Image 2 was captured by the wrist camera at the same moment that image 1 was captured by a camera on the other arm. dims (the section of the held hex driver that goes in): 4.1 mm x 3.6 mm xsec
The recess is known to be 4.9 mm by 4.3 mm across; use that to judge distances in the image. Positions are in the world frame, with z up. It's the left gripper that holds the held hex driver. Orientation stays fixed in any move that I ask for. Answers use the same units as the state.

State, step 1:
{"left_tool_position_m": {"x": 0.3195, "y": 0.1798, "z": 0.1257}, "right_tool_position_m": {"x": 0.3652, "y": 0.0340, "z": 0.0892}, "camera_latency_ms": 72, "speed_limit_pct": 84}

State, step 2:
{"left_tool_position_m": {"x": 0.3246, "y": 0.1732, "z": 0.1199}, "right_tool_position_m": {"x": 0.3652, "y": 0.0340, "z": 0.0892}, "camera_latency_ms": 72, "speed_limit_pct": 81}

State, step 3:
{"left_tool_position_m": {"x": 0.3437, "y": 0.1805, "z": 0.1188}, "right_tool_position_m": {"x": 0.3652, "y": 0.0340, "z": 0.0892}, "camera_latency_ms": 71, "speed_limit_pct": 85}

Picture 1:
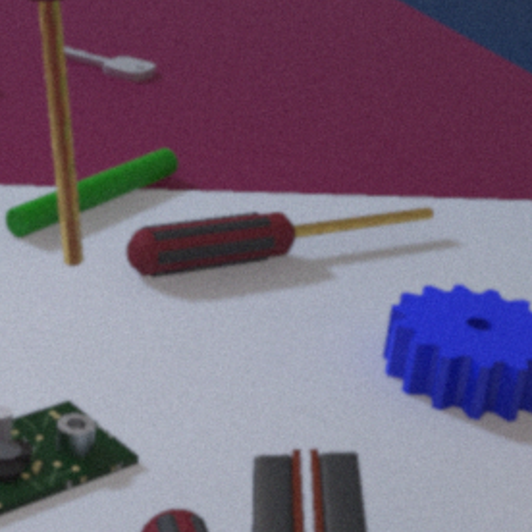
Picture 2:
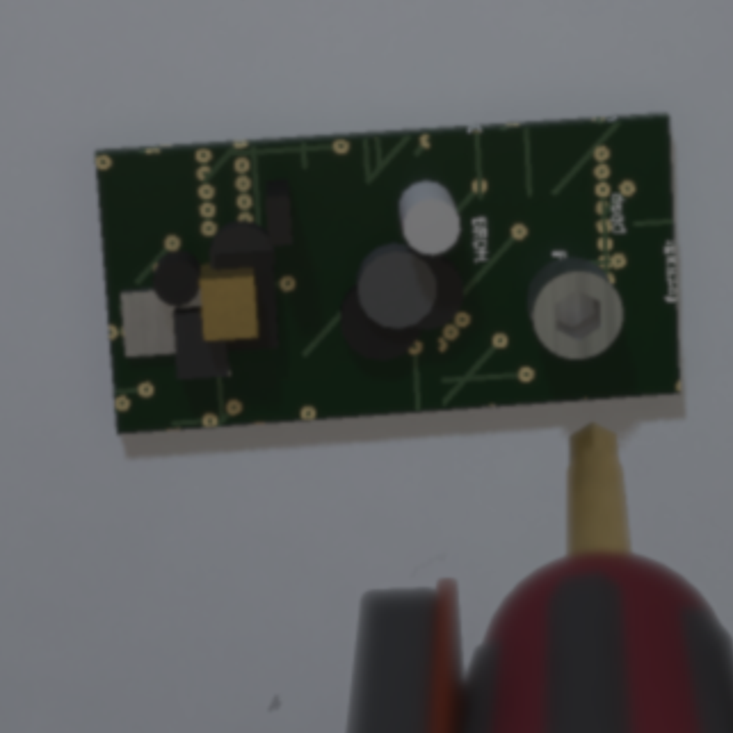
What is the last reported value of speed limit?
85%
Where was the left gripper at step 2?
{"x": 0.3246, "y": 0.1732, "z": 0.1199}
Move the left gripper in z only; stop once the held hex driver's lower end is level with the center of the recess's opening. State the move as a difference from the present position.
{"x": 0.0000, "y": 0.0000, "z": -0.0403}
